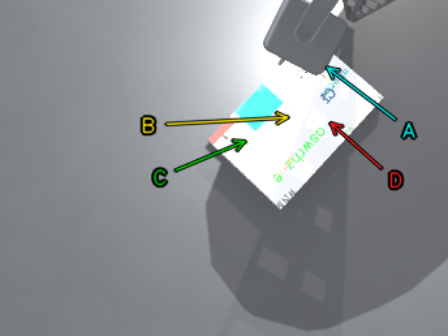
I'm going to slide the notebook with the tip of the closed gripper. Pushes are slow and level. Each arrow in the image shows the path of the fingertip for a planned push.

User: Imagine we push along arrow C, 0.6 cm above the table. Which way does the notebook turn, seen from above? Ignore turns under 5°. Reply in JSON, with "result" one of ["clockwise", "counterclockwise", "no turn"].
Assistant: {"result": "no turn"}
